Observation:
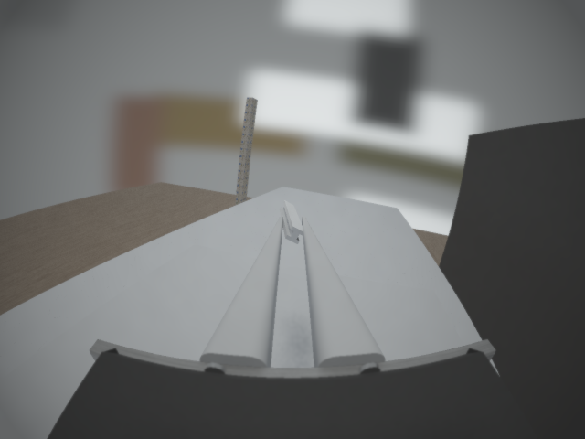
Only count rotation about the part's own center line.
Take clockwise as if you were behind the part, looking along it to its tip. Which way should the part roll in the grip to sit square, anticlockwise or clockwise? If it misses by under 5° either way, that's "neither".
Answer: Anticlockwise
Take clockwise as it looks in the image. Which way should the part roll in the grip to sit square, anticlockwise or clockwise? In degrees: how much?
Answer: Anticlockwise, 31°
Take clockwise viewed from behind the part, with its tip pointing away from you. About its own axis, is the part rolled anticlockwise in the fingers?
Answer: No
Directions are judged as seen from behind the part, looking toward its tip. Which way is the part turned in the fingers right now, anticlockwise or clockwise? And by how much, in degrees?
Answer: Clockwise, 31°
